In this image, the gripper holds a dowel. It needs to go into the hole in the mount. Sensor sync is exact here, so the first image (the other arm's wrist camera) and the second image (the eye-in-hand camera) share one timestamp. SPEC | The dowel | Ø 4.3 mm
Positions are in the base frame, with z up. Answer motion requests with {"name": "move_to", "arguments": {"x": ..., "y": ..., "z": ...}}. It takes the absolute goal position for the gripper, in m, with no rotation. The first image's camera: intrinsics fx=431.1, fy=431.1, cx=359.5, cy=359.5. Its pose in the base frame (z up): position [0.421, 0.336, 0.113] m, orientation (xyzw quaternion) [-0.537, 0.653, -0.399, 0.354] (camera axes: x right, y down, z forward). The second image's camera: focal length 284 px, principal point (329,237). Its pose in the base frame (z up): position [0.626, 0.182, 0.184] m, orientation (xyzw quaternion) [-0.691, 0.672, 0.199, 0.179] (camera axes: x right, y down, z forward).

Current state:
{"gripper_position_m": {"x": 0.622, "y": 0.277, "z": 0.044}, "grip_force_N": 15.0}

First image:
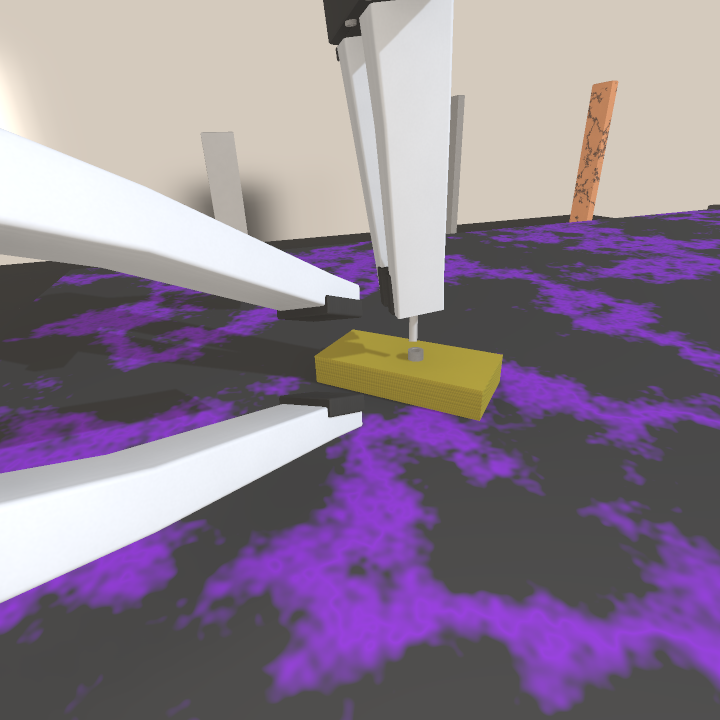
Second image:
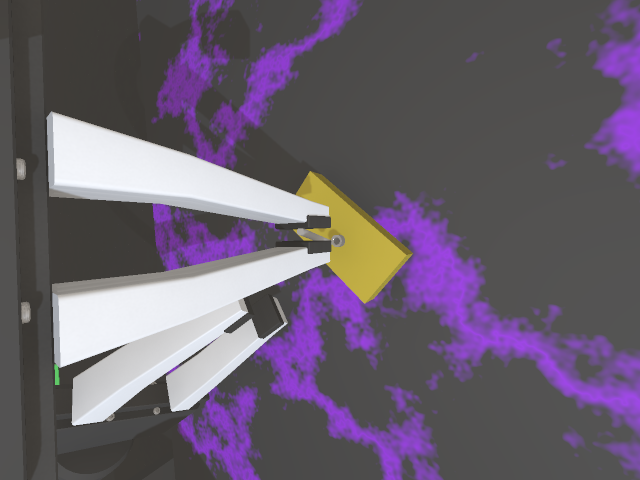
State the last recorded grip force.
15.0 N

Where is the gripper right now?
{"x": 0.622, "y": 0.277, "z": 0.044}
